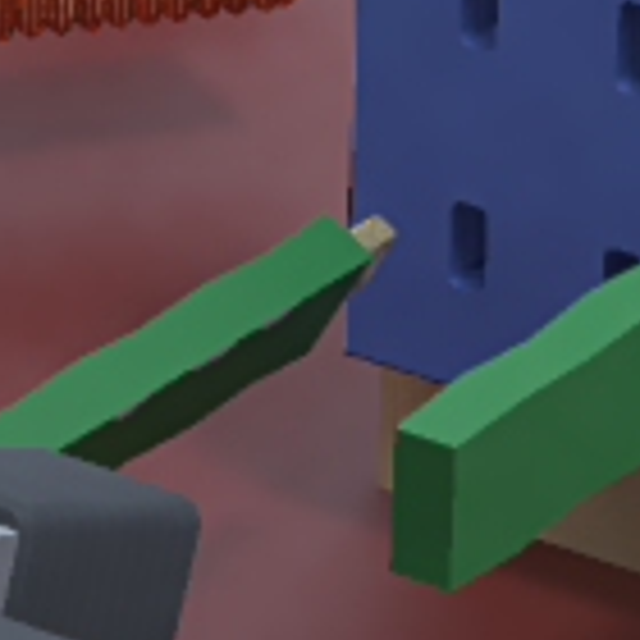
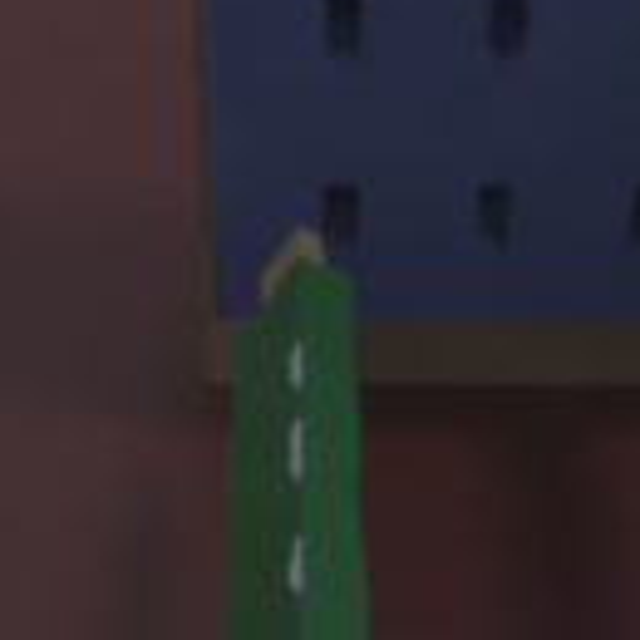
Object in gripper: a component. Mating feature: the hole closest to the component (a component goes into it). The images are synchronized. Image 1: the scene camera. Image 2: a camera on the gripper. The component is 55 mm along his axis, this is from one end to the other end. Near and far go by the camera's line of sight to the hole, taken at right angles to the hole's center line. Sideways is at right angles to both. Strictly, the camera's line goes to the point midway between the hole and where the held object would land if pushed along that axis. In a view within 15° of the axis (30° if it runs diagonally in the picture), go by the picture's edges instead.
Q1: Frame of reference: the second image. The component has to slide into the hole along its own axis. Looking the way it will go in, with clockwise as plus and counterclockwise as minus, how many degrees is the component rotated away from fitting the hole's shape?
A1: +30°

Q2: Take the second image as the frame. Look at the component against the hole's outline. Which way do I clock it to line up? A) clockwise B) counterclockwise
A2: B

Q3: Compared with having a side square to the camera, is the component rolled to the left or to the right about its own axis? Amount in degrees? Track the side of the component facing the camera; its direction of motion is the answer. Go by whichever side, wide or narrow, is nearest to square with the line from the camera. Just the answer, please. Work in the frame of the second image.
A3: right, 30°

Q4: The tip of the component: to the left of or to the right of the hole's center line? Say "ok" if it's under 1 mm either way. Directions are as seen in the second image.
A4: left

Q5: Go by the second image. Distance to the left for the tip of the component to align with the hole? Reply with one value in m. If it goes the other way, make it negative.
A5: -0.003

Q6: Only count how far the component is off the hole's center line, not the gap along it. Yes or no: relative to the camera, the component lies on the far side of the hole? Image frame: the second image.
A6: No

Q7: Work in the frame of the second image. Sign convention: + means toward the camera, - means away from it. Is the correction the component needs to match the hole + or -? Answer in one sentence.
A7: The correction is -.

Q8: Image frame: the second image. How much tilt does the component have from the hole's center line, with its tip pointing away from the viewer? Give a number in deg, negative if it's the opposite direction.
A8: 0
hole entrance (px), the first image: (467, 247)
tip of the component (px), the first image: (369, 250)
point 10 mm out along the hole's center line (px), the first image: (365, 311)
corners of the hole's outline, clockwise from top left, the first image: (451, 198), (488, 209), (484, 296), (447, 285)
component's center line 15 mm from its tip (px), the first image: (210, 348)
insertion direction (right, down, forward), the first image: [0.51, -0.45, 0.73]
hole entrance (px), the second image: (340, 216)
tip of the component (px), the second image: (291, 257)
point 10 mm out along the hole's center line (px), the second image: (344, 323)
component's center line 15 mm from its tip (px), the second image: (291, 440)
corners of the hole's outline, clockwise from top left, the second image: (322, 183), (360, 183), (358, 248), (321, 248)
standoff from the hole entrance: 0.005 m
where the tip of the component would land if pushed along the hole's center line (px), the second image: (292, 206)
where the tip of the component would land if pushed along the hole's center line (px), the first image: (420, 219)

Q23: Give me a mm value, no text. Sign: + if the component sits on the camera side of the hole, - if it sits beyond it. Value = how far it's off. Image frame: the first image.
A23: -2

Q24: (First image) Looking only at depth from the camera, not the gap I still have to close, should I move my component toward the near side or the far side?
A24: Toward the near side.
